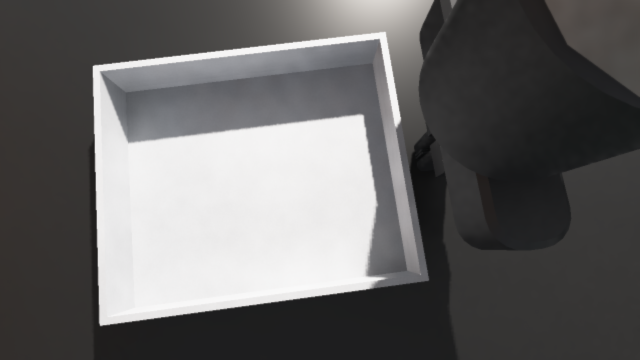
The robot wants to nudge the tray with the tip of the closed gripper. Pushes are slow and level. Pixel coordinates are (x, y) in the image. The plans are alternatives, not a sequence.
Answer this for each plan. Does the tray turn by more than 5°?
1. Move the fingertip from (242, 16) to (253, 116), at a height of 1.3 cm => No
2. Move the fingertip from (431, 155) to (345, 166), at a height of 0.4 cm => No
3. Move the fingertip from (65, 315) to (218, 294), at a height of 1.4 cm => Yes
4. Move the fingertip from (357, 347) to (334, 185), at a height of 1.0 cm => Yes
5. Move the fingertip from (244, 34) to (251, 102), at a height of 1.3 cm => No
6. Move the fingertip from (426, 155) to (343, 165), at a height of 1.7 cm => No
